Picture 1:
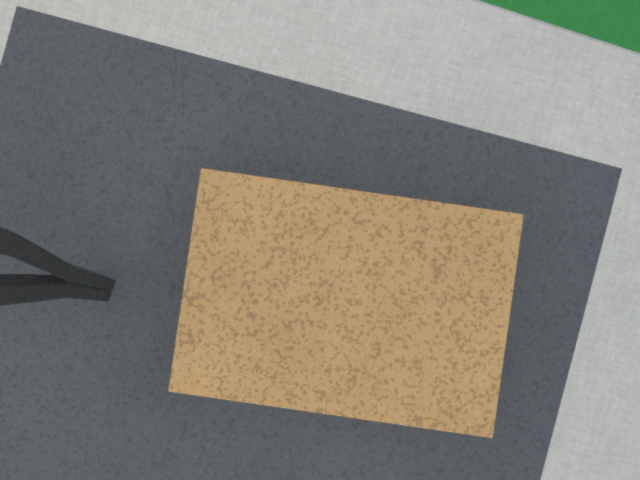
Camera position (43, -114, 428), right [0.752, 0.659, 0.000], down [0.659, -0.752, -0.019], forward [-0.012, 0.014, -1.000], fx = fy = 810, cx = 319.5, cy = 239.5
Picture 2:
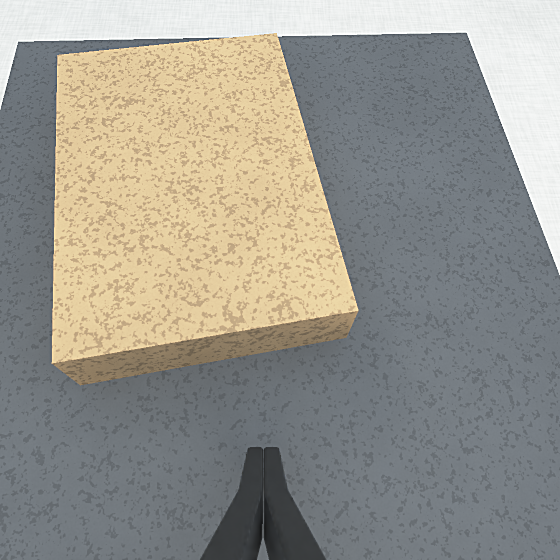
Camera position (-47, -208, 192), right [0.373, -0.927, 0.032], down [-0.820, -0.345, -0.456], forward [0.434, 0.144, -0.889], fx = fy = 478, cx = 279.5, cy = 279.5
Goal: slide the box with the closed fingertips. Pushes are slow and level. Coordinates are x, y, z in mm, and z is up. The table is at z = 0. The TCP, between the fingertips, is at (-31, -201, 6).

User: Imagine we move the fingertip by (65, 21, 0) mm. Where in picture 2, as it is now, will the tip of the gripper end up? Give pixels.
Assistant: (276, 299)

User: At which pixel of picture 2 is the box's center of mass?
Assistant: (191, 186)

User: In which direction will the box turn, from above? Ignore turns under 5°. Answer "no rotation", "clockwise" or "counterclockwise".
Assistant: counterclockwise
